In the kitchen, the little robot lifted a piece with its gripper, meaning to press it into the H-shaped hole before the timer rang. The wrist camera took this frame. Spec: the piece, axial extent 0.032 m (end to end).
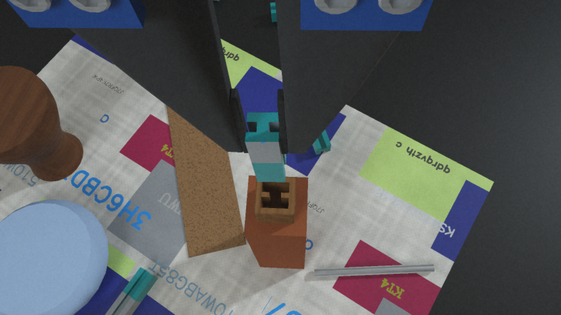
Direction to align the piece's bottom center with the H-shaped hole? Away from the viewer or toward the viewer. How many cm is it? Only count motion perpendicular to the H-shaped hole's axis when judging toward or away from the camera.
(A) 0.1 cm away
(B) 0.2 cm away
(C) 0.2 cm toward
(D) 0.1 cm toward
C

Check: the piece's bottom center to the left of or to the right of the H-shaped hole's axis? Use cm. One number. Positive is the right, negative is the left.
0.0

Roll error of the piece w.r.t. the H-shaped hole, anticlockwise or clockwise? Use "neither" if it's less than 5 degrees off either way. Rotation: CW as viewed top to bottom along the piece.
neither

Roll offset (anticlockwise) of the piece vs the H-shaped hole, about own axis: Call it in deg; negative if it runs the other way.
1

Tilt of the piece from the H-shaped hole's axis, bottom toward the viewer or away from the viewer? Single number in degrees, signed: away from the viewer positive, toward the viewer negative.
-2
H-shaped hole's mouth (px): (275, 194)
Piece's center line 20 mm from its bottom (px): (266, 145)
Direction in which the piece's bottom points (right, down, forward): [0.07, 0.42, 0.91]
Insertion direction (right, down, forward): [0.04, 0.38, 0.92]
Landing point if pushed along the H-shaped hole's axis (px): (275, 191)
